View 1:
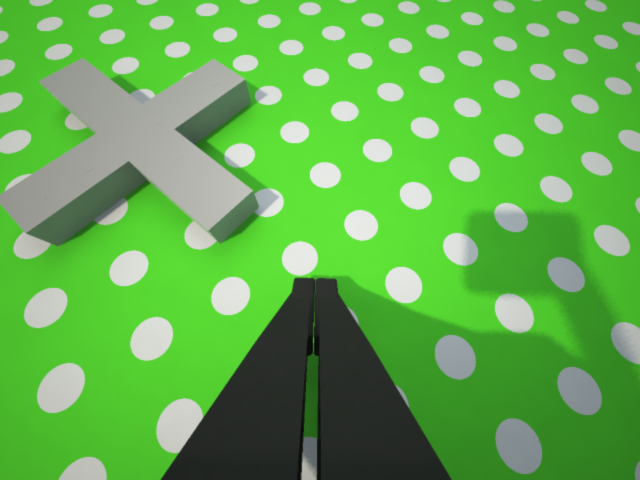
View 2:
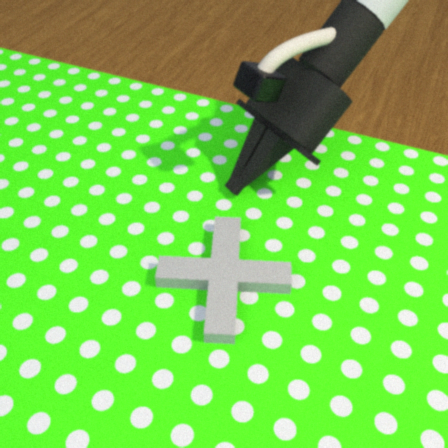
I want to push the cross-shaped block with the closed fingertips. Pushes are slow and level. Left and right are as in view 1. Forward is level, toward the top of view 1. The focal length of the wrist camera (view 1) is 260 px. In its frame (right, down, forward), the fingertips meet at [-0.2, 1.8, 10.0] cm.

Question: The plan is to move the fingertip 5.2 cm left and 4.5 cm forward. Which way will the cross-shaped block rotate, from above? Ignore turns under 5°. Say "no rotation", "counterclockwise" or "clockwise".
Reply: no rotation

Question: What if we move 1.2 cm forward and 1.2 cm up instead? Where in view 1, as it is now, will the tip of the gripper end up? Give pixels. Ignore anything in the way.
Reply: [315, 246]

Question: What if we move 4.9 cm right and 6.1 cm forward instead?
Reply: [417, 159]
